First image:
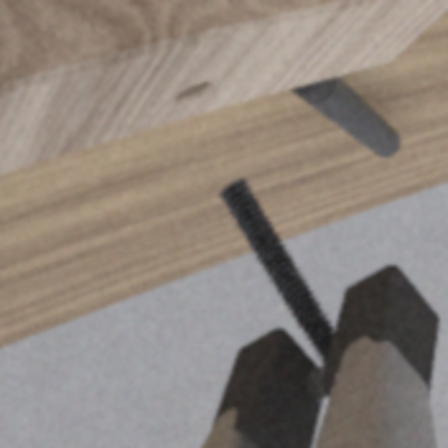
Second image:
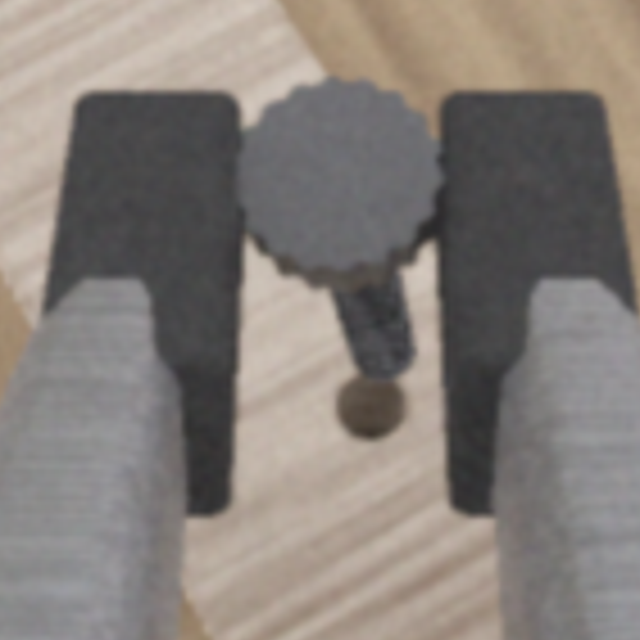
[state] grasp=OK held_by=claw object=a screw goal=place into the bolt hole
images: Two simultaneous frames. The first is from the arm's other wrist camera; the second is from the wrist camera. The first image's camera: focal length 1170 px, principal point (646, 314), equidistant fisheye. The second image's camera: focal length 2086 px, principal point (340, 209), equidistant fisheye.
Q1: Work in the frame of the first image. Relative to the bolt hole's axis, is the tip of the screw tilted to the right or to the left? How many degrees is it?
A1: left, 6°
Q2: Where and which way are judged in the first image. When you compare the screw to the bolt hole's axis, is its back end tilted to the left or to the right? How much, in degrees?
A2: right, 6°
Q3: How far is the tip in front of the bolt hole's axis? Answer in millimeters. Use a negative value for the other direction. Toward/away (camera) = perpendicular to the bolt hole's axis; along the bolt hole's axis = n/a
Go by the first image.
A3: -0.4
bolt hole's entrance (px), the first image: (193, 92)
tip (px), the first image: (232, 186)
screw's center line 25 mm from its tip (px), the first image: (316, 326)
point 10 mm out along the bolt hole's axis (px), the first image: (218, 149)
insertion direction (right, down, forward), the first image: [-0.45, -0.89, -0.03]
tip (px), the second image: (383, 350)
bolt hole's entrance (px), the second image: (371, 404)
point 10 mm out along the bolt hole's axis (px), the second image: (373, 373)
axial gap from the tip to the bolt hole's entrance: 15.9 mm
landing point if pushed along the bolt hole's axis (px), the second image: (379, 402)
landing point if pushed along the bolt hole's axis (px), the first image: (191, 94)
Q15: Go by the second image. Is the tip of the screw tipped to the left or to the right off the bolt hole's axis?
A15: right
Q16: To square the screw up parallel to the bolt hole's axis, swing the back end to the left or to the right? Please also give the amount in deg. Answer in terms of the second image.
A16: right, 5°
